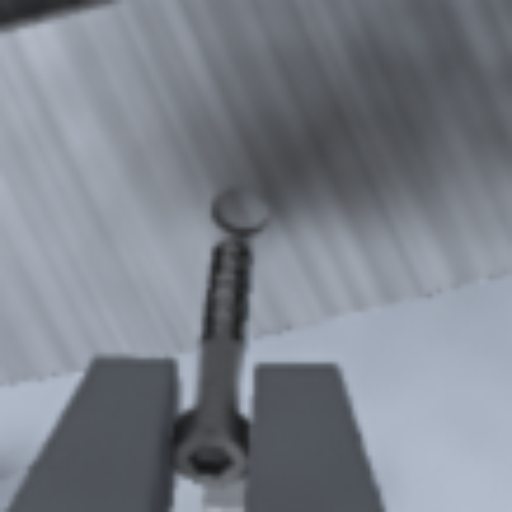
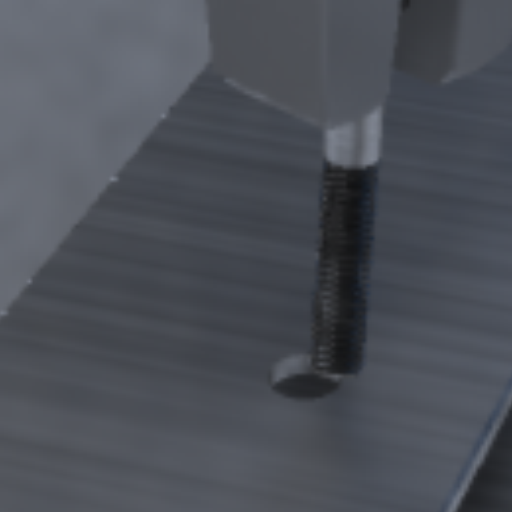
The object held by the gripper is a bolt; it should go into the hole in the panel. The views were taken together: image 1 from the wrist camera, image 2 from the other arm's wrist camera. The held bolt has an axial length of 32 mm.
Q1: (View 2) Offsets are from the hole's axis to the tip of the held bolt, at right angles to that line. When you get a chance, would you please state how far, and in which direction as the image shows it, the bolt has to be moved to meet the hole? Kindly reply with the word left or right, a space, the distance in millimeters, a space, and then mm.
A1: left 2.2 mm
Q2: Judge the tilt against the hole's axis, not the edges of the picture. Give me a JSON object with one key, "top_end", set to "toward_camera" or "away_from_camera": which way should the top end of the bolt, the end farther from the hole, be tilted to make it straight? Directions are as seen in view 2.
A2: {"top_end": "toward_camera"}
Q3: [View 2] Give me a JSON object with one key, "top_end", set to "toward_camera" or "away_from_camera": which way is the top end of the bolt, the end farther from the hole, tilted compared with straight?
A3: {"top_end": "away_from_camera"}
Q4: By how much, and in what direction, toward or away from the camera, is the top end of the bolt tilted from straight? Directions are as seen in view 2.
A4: 5° away from the camera
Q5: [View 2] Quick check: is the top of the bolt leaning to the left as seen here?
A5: No.
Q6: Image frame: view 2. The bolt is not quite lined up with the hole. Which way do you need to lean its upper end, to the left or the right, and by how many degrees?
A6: To the left, 5°
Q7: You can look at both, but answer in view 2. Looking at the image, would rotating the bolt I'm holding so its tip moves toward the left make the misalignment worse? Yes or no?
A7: Yes
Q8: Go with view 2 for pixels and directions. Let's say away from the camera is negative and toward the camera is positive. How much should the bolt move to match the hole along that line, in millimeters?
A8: -2.5 mm
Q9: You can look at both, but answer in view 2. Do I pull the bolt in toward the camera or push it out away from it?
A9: Push it out away from the camera, 2.5 mm.
